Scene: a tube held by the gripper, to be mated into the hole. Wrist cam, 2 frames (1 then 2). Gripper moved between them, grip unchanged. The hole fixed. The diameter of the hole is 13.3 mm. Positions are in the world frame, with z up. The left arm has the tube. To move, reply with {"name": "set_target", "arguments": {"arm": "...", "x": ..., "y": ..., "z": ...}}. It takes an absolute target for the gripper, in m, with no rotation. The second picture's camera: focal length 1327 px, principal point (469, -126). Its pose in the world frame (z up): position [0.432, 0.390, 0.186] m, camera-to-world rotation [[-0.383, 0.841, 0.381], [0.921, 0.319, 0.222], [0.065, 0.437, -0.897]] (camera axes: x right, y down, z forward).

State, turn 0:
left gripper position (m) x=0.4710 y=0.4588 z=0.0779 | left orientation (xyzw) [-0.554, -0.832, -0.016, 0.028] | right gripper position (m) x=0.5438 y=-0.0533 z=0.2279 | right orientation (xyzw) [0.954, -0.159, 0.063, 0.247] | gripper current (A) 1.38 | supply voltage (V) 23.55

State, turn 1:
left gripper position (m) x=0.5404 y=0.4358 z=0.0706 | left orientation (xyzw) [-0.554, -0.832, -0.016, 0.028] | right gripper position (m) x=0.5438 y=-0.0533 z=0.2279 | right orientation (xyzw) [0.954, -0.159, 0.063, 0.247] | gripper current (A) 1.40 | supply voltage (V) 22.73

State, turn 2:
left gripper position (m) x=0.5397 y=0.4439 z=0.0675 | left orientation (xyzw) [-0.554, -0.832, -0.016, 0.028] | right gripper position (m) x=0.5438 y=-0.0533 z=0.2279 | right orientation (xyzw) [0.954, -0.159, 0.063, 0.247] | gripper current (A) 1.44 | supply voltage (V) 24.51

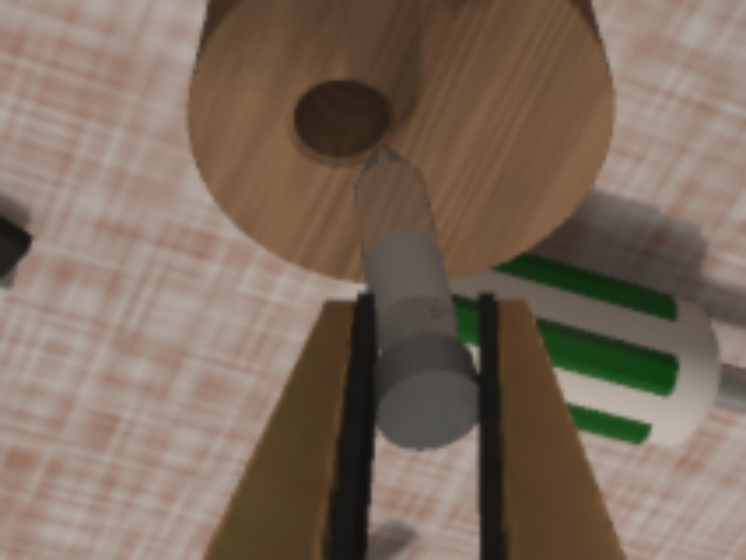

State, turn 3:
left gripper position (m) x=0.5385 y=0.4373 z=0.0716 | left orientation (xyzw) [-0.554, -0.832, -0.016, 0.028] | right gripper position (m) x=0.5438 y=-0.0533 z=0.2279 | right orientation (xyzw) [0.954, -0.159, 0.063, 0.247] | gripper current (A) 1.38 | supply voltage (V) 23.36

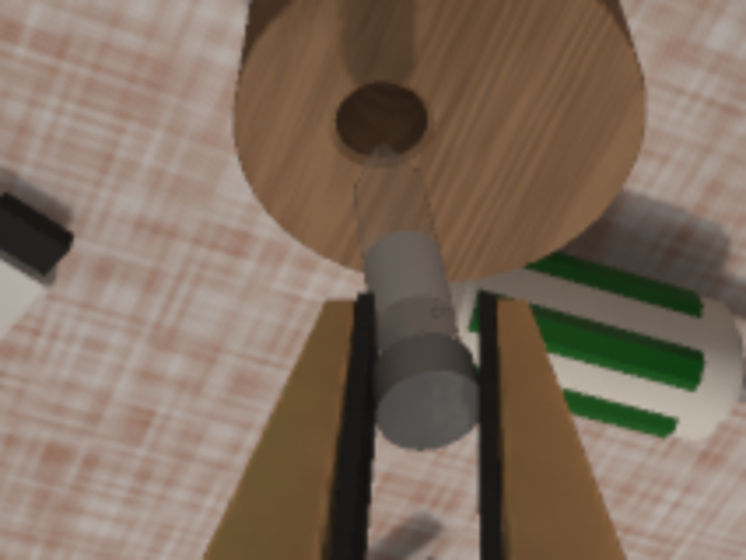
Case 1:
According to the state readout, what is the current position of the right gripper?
x=0.5438 y=-0.0533 z=0.2279
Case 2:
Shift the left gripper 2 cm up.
{"name": "set_target", "arguments": {"arm": "left", "x": 0.5385, "y": 0.4373, "z": 0.0916}}
